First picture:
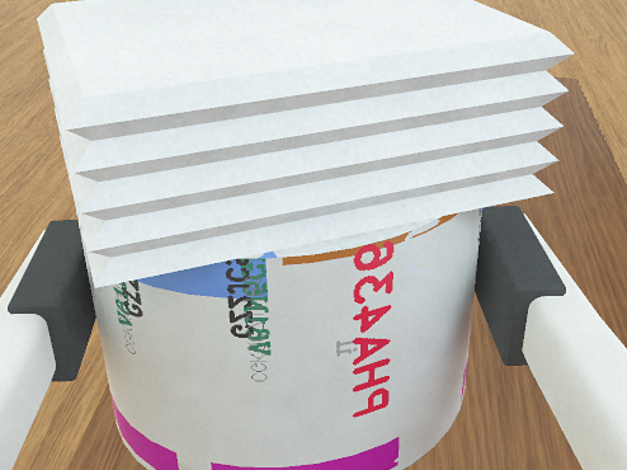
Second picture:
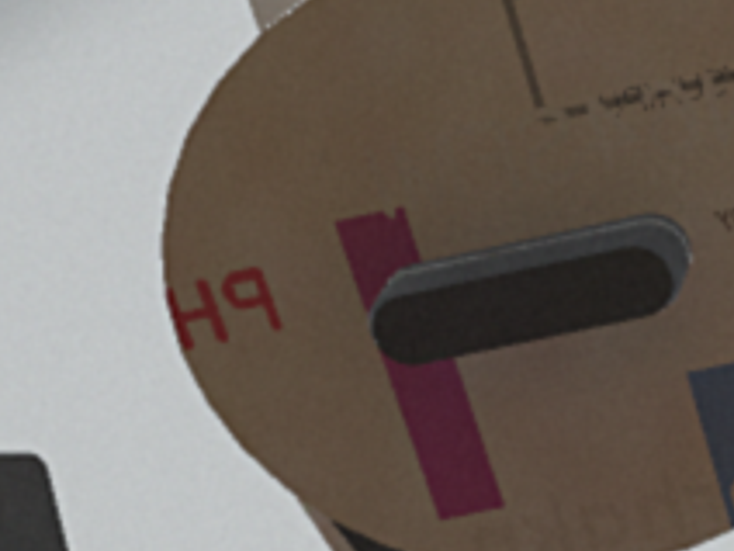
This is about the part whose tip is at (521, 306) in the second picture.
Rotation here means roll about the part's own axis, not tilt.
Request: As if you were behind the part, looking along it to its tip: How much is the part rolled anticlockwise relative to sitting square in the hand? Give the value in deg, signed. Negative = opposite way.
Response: 18
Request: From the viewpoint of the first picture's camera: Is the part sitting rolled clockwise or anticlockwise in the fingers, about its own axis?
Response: Anticlockwise
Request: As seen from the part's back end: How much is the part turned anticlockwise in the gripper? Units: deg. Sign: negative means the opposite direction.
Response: 18
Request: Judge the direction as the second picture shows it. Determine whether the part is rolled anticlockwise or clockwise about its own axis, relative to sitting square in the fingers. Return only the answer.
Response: Clockwise
